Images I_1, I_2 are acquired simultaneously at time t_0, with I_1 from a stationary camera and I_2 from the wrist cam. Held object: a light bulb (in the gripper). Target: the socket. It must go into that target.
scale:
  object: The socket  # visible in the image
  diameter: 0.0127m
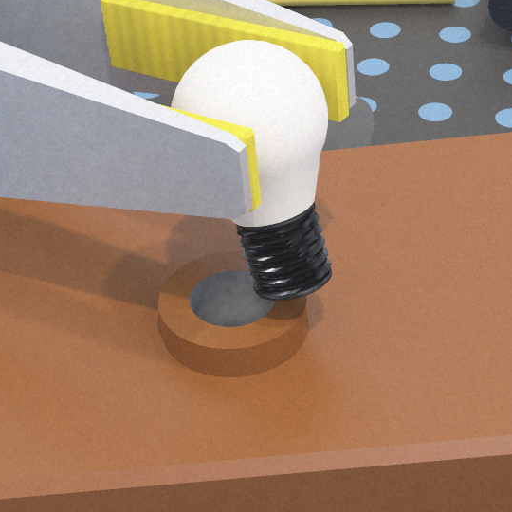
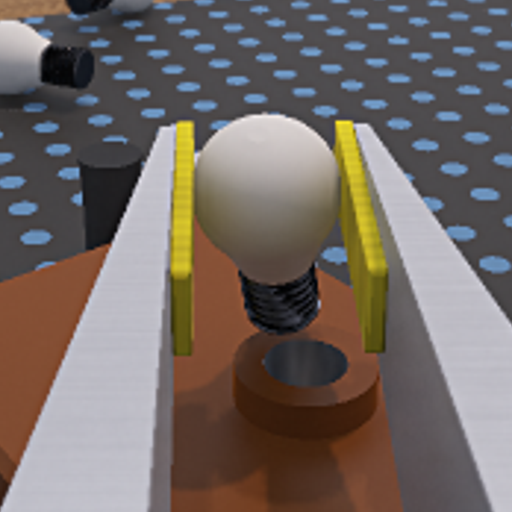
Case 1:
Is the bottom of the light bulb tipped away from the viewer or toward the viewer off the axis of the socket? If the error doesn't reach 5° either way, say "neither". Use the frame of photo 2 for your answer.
away

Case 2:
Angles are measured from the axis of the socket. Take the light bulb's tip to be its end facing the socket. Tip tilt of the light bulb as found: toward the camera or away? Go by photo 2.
As found, the tip is tilted 19° away from the camera.

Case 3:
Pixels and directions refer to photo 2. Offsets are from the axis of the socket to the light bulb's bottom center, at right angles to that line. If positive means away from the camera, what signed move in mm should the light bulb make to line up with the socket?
-9 mm

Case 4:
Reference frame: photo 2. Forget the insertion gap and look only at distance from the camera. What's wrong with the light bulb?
Too far from the camera.

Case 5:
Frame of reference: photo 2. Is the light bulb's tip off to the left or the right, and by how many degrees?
The right, 6°

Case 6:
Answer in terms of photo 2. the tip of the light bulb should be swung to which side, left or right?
left

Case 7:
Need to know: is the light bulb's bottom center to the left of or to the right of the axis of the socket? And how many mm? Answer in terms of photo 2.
left, 4 mm

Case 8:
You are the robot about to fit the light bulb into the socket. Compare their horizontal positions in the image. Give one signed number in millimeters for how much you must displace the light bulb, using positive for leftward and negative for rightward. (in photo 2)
-4 mm
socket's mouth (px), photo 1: (232, 298)
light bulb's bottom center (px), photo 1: (293, 283)
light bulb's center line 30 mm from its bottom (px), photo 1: (240, 89)
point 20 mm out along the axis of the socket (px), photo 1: (223, 189)
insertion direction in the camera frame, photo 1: [0.11, 0.78, 0.62]
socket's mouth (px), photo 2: (306, 362)
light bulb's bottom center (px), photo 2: (282, 306)
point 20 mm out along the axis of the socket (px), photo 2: (308, 244)
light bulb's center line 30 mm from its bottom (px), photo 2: (263, 167)
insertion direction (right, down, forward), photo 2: [0.01, 0.94, 0.33]
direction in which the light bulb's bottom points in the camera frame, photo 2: [0.12, 0.78, 0.61]
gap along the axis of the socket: 4 mm
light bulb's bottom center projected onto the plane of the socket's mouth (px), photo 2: (282, 330)
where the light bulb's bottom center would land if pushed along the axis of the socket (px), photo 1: (294, 305)

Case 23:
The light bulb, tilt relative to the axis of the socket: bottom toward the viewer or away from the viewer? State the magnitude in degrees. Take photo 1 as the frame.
toward, 16°
